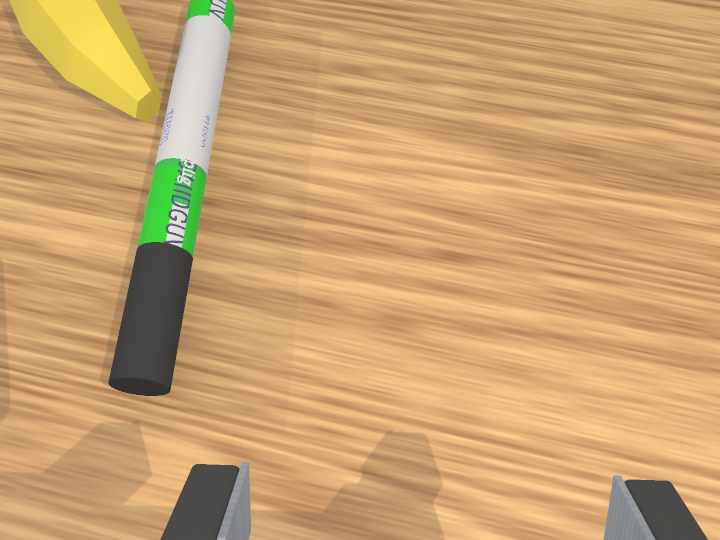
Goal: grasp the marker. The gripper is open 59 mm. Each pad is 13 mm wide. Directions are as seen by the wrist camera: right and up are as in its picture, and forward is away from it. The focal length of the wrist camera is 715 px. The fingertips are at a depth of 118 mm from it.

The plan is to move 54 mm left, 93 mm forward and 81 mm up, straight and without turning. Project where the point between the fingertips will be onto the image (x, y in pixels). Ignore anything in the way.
(215, 126)

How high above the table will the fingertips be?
24 mm

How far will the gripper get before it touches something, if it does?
All the way
